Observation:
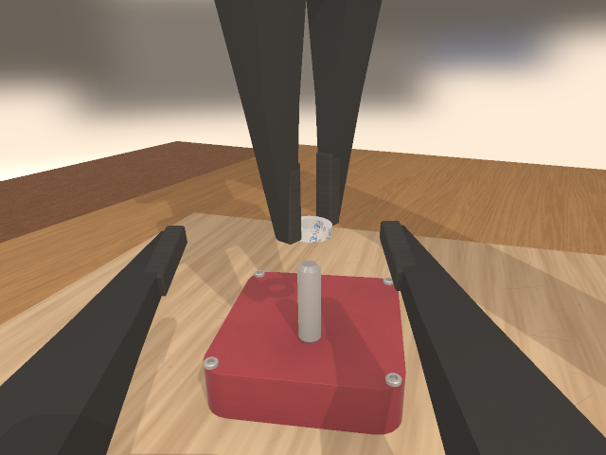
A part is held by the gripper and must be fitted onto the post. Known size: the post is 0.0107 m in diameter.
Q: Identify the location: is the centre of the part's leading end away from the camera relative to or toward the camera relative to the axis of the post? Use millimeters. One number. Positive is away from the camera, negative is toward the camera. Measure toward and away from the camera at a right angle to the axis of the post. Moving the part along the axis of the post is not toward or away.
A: 2
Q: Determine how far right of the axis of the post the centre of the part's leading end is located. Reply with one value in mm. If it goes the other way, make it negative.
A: 1
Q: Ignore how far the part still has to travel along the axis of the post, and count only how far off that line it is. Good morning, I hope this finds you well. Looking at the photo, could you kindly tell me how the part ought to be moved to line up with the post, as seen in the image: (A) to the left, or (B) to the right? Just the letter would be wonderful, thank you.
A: A
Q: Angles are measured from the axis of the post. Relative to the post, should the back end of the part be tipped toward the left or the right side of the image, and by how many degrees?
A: Toward the left side, 2 degrees
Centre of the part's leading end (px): [310, 234]
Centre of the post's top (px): [309, 263]
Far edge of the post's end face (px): [309, 260]
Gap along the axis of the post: 13 mm
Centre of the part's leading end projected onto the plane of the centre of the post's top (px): [310, 261]
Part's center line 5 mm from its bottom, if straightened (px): [310, 223]
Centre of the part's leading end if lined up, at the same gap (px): [308, 236]
